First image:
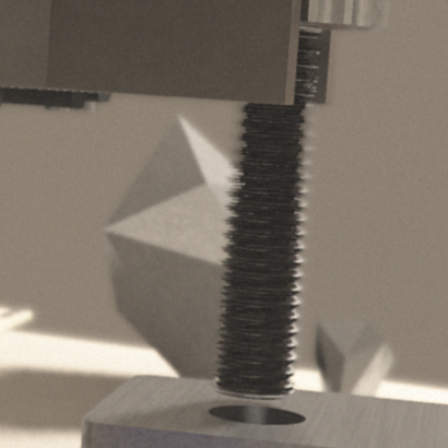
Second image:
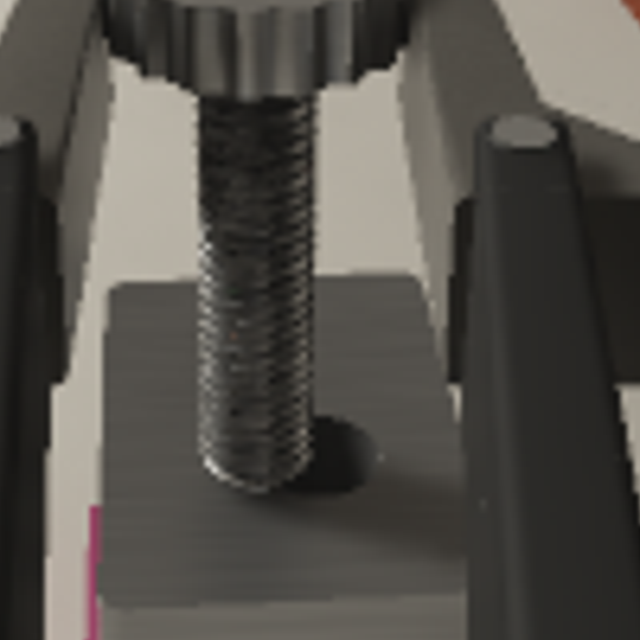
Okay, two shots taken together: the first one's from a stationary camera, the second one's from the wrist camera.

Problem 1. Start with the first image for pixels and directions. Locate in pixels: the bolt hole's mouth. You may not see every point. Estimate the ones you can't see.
(257, 414)
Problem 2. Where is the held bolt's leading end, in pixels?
(252, 392)
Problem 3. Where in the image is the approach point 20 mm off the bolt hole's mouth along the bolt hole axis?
(268, 268)
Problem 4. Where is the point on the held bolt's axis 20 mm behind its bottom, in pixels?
(263, 249)
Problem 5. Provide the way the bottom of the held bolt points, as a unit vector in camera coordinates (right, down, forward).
[-0.06, 0.99, 0.13]
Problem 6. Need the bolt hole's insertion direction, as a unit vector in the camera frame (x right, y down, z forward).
[-0.06, 0.99, 0.13]
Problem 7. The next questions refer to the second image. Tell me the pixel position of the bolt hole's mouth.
(318, 455)
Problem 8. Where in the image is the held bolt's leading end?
(257, 454)
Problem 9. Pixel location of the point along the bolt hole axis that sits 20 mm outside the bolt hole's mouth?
(321, 302)
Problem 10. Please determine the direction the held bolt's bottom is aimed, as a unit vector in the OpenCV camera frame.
[0.00, 0.89, 0.46]
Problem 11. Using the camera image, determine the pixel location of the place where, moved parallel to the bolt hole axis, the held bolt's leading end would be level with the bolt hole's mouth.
(257, 467)
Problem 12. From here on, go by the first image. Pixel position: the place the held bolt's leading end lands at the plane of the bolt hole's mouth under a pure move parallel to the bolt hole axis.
(251, 405)
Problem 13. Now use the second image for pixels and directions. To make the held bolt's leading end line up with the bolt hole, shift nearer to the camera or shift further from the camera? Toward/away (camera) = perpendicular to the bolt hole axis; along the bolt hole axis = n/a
Further
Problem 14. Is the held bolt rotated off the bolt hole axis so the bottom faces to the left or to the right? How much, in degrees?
0°
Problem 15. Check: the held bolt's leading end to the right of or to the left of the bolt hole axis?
Left
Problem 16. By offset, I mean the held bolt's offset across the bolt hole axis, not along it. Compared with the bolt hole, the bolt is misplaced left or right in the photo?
Left
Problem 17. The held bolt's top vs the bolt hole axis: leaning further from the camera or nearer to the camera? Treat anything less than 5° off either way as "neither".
neither
